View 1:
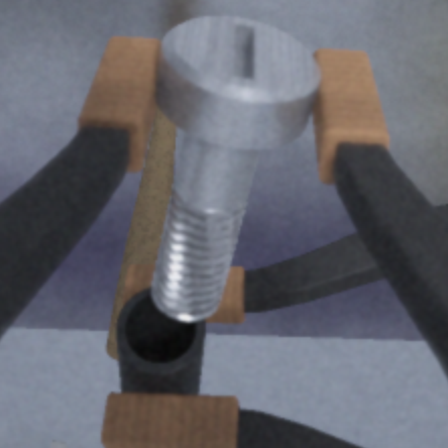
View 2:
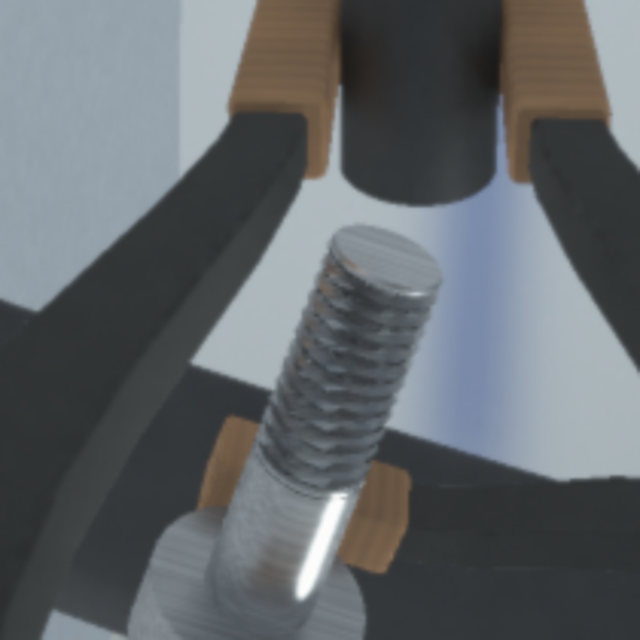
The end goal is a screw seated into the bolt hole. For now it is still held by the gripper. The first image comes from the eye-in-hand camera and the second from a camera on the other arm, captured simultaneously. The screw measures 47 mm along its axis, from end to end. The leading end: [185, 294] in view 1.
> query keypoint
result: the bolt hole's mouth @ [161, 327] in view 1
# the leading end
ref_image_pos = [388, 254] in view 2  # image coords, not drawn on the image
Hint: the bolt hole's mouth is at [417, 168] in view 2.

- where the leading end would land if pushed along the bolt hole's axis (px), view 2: [389, 186]
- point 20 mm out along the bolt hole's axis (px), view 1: [161, 271]
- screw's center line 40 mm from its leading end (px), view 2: [254, 601]

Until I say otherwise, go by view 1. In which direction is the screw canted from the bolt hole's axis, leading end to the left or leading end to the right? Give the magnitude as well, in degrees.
left, 8.0°
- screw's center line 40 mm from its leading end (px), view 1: [233, 92]
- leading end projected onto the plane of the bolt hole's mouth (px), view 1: [184, 313]

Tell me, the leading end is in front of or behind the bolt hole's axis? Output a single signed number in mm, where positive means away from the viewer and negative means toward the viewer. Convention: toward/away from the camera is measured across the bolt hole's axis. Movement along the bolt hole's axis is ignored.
2

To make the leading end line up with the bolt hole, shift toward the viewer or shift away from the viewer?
toward

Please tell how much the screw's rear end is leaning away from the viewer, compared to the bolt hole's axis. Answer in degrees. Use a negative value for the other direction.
18.9

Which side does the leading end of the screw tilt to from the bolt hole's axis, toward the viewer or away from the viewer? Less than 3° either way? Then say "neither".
toward
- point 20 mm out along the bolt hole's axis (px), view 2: [414, 343]

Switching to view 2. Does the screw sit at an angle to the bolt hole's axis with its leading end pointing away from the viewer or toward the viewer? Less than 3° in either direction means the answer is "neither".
away

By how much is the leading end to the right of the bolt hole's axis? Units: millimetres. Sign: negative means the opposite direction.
-3

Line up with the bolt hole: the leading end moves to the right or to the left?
right
